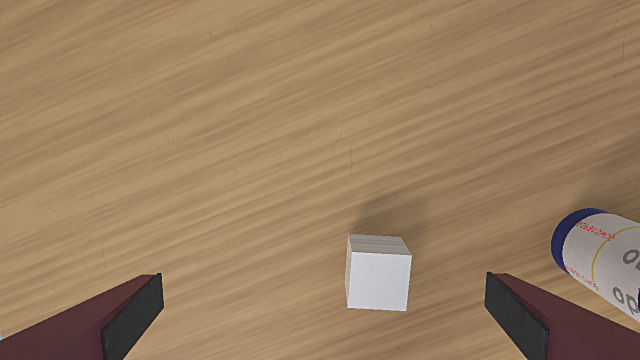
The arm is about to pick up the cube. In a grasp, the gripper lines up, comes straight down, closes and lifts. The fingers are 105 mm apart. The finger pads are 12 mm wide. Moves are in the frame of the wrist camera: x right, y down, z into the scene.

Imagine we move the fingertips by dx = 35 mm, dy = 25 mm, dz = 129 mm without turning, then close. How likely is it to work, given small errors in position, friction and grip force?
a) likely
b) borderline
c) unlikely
b

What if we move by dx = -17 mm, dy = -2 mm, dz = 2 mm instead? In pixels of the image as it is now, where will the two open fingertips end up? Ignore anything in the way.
(114, 282) and (430, 280)

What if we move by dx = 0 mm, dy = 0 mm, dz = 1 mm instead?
(164, 289) and (483, 287)

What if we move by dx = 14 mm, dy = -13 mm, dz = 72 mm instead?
(246, 226) and (455, 225)

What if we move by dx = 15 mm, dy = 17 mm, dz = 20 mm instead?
(222, 321) and (502, 320)
